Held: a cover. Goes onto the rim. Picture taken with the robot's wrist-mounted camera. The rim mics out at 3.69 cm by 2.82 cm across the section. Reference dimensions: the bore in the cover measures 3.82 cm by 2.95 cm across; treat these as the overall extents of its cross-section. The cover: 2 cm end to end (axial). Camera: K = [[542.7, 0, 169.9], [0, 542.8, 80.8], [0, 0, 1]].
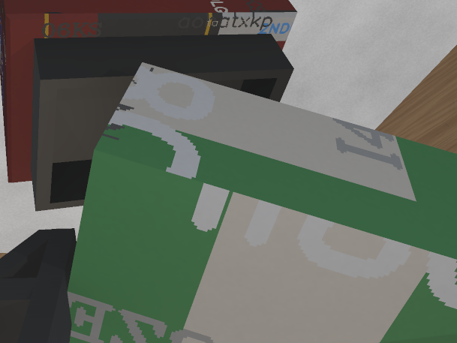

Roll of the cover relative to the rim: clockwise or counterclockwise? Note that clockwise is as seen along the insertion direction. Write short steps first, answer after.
Across its leading end, its midline runs from (120, 159) to (403, 245)
Matched to the rim, that would run from (119, 164) to (406, 240)
So it's rolled about 3° clockwise
Answer: Clockwise
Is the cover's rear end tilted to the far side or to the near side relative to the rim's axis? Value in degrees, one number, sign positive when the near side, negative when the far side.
24
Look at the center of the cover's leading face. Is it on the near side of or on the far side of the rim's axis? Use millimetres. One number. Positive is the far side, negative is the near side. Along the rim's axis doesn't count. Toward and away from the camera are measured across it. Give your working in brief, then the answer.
Leading end at (259, 201), rim at (159, 142)
Gap along the axis ≈ 13.6 mm
Pushed straight on, it lands at (227, 131)
Its miss has a component of 14.6 px to the far side
Scale that way ≈ 3.94 px/mm
Offset = 14.6 / 3.94 = 3.7 mm
Answer: 3.7
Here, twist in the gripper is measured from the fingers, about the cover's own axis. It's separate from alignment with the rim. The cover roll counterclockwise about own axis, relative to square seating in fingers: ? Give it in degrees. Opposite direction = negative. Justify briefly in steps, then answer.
Across its leading end, its midline runs from (120, 159) to (403, 245)
Square in the fingers, that would run from (118, 186) to (414, 218)
So it's rolled about 14° clockwise
Answer: -14
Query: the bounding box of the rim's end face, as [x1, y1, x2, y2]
[35, 68, 294, 211]
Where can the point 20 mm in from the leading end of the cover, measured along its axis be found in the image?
(252, 319)
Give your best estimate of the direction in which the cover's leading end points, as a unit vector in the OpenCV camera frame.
[0.19, -0.45, 0.87]
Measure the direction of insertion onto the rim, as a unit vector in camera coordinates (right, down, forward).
[-0.27, -0.67, 0.70]
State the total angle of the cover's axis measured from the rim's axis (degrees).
31 deg
